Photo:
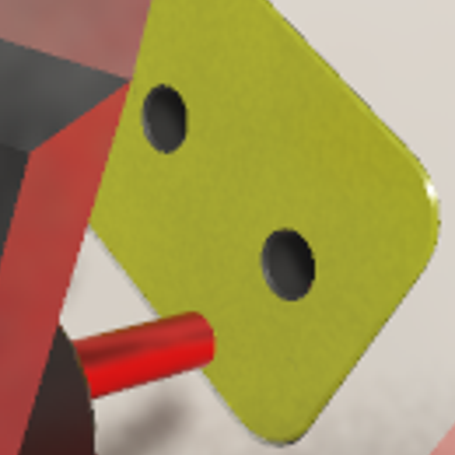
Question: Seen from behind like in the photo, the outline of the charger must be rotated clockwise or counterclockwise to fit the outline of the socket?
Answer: clockwise

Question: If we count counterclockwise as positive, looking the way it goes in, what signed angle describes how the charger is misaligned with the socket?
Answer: 2°

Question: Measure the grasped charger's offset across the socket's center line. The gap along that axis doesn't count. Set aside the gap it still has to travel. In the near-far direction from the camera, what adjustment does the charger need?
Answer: Move it farther from the camera.

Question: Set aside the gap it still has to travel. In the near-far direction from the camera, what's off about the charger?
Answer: It's too near the camera.

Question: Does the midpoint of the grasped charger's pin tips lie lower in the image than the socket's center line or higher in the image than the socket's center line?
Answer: Lower

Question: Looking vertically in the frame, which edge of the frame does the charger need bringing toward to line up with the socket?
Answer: The top edge
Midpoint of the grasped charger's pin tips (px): (128, 254)
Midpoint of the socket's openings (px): (224, 189)
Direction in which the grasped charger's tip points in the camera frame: [0.68, -0.17, 0.72]
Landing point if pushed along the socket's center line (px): (260, 231)
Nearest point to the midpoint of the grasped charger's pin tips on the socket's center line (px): (91, 207)
